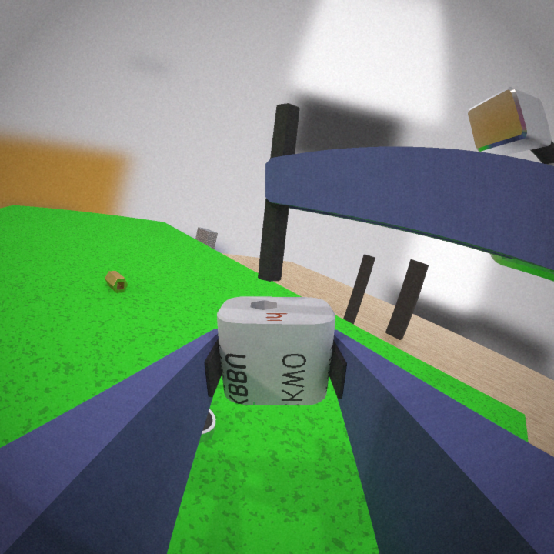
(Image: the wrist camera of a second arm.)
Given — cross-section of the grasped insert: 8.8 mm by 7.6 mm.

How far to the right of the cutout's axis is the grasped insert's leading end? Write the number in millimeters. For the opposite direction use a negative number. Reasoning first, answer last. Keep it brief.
Tip at (269, 278), cutout at (263, 304)
Gap along the axis ≈ 8.6 mm
Pushed straight in, it lands at (269, 303)
Its miss has a component of 5.4 px to the right
Scale that way ≈ 2.94 px/mm
Offset = 5.4 / 2.94 = 1.8 mm
So: 1.8
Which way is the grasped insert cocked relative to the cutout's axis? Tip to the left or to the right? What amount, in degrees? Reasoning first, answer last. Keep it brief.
Tip at (269, 278)
50 mm back along its center line: (285, 131)
If it were straight, that would be at (270, 130)
The difference has a component of 14.2 px to the right
At about 3.03 px/mm, that's 14.2 / 3.03 = 4.7 mm
Its rear end leans asin(4.7 / 50) = 5° that way, so its tip points to the left
So: left, 5°
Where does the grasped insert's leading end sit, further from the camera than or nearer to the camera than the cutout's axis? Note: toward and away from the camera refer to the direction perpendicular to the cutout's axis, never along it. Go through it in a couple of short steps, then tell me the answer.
Tip at (269, 278), cutout at (263, 304)
Gap along the axis ≈ 8.6 mm
Pushed straight in, it lands at (269, 303)
Its miss has a component of 1.7 px further from the camera
Scale that way ≈ 0.95 px/mm
Offset = 1.7 / 0.95 = 1.8 mm
So: further
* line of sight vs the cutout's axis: 71°
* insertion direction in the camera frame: [-0.01, 0.98, 0.22]
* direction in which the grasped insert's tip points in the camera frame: [-0.11, 0.97, 0.22]
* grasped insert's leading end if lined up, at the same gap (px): (263, 280)
